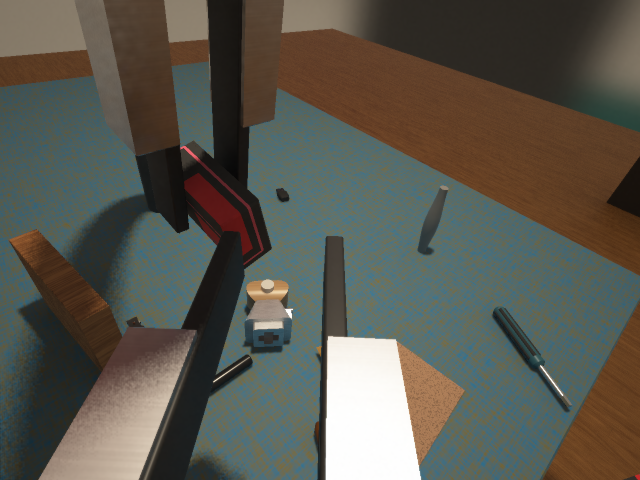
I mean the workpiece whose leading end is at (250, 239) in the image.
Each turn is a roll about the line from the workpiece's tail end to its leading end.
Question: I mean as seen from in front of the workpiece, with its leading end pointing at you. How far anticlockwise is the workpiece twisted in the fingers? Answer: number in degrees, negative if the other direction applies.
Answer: 16
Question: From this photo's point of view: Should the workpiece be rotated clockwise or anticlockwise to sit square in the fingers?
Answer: Clockwise
